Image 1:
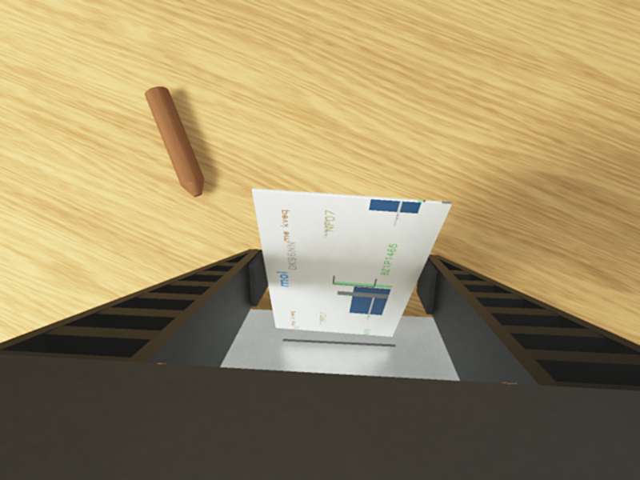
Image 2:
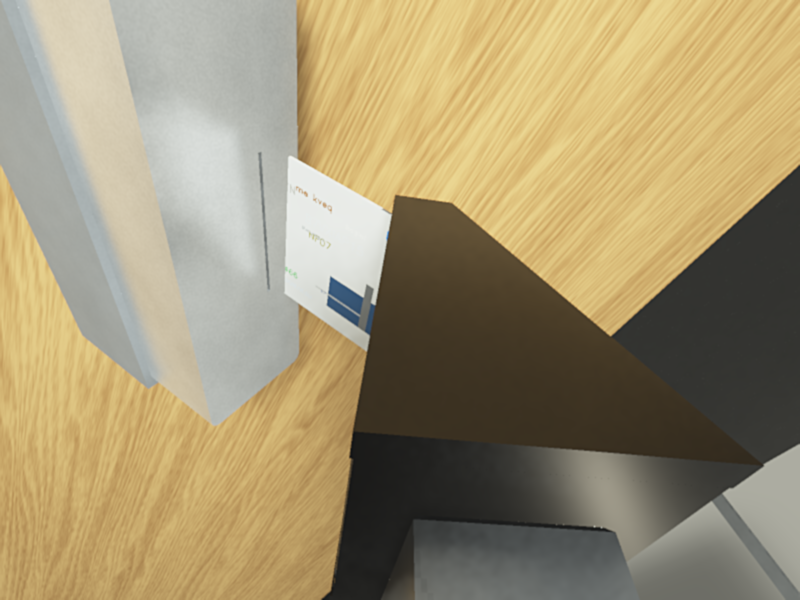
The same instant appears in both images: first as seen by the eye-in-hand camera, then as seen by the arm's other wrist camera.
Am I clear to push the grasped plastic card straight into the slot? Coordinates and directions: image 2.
No. Swing the grasped plastic card's back end 4.1 degrees toward the top of the picture, pivoting on its leading end. Move the grasped plastic card 3 mm toward the bottom of the picture and 1 mm away from the viewer. Then push it straight in.

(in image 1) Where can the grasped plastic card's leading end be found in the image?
[333, 331]

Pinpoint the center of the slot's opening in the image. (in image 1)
[338, 342]

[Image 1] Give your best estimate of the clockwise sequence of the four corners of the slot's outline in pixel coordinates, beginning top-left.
[285, 338], [393, 344], [393, 346], [284, 341]

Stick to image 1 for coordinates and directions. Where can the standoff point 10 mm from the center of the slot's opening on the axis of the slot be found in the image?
[338, 333]

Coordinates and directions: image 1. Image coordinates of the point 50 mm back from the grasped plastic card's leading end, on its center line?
[341, 270]

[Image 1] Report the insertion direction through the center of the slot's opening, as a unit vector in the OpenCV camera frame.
[0.03, 0.67, 0.74]

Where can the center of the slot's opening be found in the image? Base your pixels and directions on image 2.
[264, 230]

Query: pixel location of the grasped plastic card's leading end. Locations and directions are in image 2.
[286, 232]

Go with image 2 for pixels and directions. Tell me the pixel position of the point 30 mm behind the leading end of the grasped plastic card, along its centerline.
[356, 278]

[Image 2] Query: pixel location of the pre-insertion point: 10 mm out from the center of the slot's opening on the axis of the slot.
[286, 242]

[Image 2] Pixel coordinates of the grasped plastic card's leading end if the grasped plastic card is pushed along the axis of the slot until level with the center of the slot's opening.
[267, 222]

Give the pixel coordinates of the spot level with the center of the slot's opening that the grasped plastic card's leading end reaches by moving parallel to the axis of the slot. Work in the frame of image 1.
[334, 339]

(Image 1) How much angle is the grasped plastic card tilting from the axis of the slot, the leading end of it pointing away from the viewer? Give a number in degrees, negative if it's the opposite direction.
2.3

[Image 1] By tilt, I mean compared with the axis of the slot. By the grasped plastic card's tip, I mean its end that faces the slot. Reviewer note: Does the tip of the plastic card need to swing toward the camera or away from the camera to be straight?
The tip needs to swing 2.3° toward the camera.
